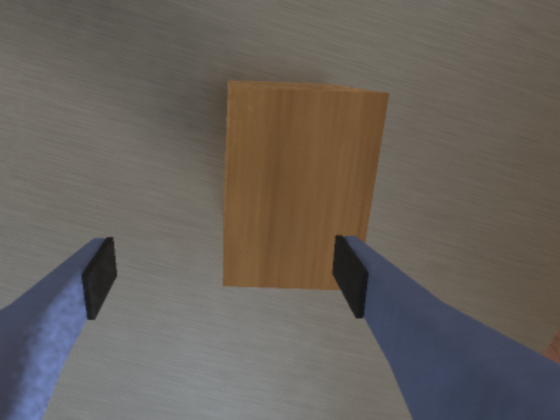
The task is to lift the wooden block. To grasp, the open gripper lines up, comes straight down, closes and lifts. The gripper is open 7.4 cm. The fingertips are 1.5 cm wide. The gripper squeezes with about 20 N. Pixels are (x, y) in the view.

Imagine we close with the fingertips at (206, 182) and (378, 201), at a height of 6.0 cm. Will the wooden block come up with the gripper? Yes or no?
Yes
